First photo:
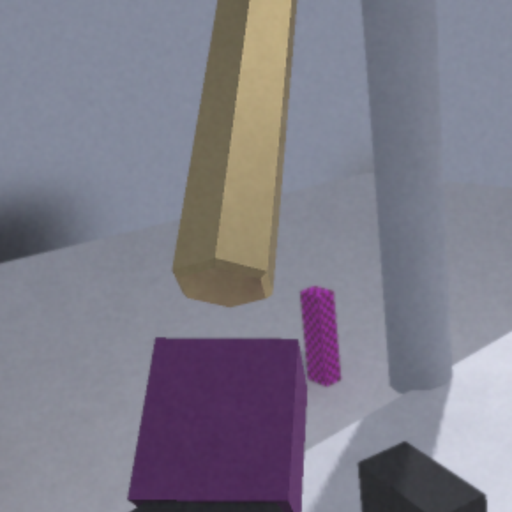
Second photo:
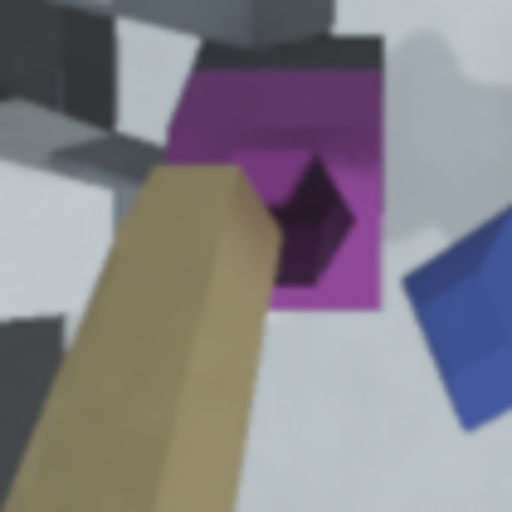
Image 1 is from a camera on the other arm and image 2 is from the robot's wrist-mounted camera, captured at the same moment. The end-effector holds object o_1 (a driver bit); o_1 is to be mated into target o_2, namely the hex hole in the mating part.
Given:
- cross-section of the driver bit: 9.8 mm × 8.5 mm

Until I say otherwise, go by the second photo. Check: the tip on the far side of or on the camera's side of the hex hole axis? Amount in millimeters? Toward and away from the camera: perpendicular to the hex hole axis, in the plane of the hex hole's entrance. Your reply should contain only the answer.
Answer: 0 mm
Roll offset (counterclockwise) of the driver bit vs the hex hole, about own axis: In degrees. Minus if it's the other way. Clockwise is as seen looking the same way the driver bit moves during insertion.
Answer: 0
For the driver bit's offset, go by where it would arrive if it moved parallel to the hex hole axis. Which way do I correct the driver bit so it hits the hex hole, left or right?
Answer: right
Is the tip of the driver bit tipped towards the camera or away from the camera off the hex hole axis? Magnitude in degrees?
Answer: 0°
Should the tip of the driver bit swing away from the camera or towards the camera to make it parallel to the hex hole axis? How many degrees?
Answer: 0°
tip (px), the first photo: x=223, y=288
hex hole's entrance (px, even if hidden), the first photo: x=237, y=365
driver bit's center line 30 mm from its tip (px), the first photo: x=252, y=49
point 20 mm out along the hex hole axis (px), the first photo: x=257, y=184
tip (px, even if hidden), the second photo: x=198, y=230
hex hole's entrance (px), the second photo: x=275, y=219
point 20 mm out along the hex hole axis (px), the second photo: x=252, y=348
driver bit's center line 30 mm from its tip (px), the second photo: x=133, y=462
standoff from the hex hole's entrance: 6 mm
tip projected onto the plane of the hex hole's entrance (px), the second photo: x=207, y=199
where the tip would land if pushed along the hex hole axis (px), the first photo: x=215, y=348
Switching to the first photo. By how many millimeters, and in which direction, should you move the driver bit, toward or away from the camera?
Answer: 4 mm away from the camera
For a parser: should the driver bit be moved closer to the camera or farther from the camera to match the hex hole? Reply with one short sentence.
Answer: It should be moved farther from the camera.
